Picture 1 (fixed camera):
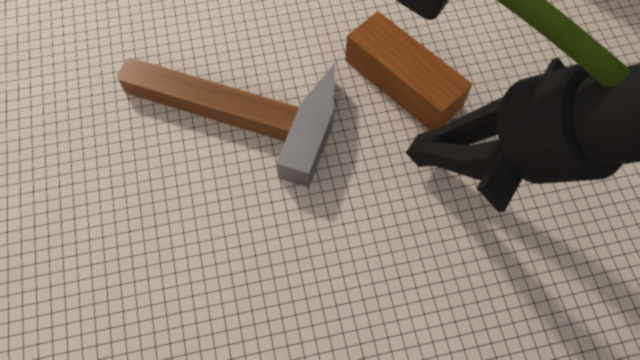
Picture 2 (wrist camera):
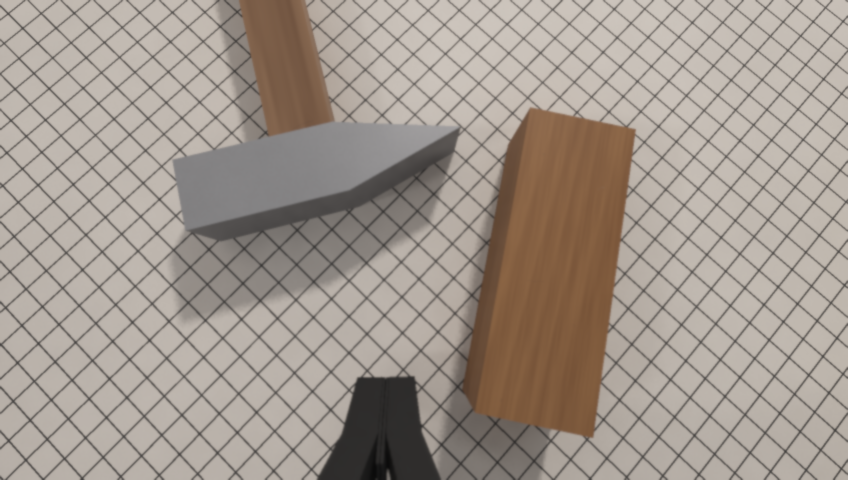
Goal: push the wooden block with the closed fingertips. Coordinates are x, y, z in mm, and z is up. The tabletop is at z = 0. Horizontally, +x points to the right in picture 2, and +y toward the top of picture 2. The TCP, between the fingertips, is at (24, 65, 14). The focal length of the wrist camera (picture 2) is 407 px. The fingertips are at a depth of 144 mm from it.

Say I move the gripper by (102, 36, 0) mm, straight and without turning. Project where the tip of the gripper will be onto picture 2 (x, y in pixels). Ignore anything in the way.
(661, 291)

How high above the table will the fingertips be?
14 mm

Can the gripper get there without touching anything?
No.
